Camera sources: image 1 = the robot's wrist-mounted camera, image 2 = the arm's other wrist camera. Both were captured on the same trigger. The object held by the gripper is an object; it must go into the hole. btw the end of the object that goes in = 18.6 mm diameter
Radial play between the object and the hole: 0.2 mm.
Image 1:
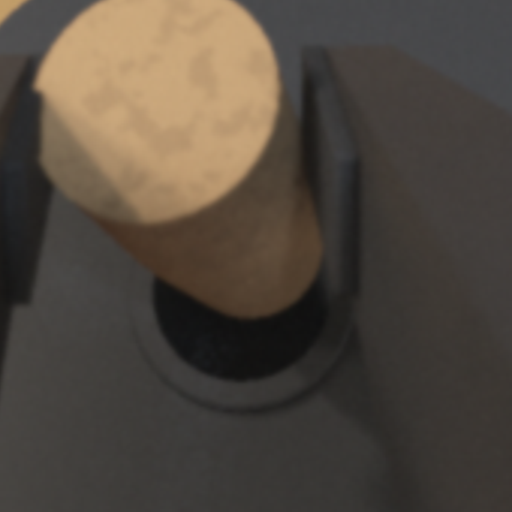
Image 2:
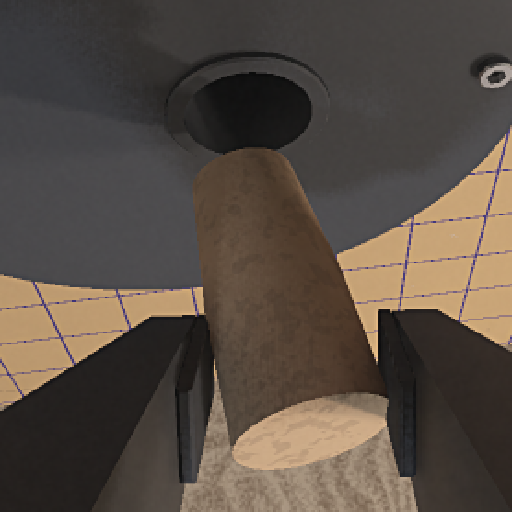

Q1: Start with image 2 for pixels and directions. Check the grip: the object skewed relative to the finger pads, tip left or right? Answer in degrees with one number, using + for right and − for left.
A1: -14

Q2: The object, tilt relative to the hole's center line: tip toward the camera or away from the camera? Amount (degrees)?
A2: 0°

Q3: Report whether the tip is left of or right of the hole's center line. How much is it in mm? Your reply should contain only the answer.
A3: left, 1.9 mm

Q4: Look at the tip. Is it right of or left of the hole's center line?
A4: left

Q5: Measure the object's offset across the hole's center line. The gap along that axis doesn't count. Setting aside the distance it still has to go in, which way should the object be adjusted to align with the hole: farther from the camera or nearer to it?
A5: Nearer

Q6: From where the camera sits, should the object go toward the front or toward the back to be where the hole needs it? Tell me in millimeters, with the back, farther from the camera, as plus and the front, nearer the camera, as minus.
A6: -1.1 mm

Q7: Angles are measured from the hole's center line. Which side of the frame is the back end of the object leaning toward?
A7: Right

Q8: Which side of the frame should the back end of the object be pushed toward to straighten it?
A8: Left
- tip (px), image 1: (251, 244)
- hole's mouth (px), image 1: (241, 288)
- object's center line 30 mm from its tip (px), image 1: (178, 135)
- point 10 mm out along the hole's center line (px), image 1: (234, 259)
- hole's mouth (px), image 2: (248, 116)
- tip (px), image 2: (242, 181)
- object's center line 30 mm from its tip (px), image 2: (296, 370)
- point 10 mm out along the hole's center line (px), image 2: (254, 170)
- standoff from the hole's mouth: 10.8 mm
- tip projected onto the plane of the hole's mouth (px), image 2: (236, 122)
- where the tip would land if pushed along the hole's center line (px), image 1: (258, 276)

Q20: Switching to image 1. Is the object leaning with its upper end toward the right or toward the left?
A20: Its upper end is leaning toward the left.

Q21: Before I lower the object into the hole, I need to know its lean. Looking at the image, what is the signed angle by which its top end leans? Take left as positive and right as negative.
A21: 8°
